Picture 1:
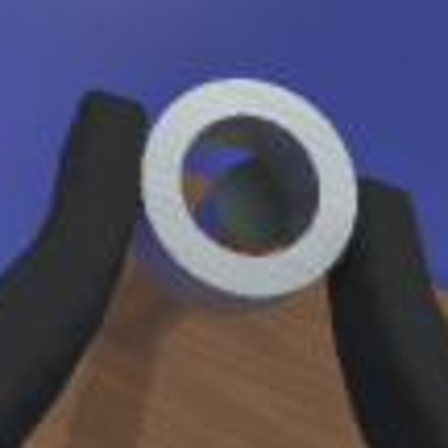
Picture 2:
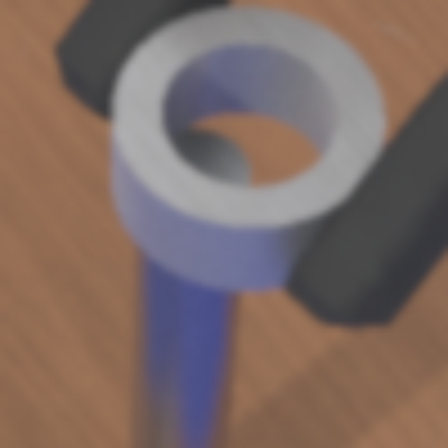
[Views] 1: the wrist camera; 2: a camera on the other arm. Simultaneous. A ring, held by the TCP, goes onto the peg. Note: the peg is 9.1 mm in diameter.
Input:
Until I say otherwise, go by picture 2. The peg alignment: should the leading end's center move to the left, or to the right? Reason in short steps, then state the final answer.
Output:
Leading end at (243, 182), peg at (193, 173)
Gap along the axis ≈ 0.4 mm
Pushed straight on, it lands at (243, 185)
Its miss has a component of 50.3 px to the right
Scale that way ≈ 12.61 px/mm
Offset = 50.3 / 12.61 = 4.0 mm
=> left

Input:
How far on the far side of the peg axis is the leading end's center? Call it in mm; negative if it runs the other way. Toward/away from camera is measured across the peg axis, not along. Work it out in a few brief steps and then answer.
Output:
Picture 2: leading end at (243, 182), peg at (193, 173)
Picture 1: leading end at (223, 210), peg at (259, 201)
Let g be the gap along the axis, d the offset away from picture 2's camera, and s the offset to the right in picture 2
s ≈ 4.0 mm
In picture 2 it looks -0.5 mm out along the axis: 0.58 g + 0.82 d - 0.01 s = -0.5
In picture 1 it looks -1.7 mm across the axis (down is positive): 0.97 d - 0.23 s = -1.7
Solving: g = 0.3 mm, d = -0.8 mm
=> -0.8
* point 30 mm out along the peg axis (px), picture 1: (369, 100)
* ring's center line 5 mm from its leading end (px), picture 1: (238, 196)
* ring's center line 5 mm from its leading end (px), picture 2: (246, 146)
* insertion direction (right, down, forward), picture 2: [-0.08, 0.52, 0.85]
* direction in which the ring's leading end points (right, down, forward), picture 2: [-0.08, 0.52, 0.85]
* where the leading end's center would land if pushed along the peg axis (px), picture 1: (222, 211)
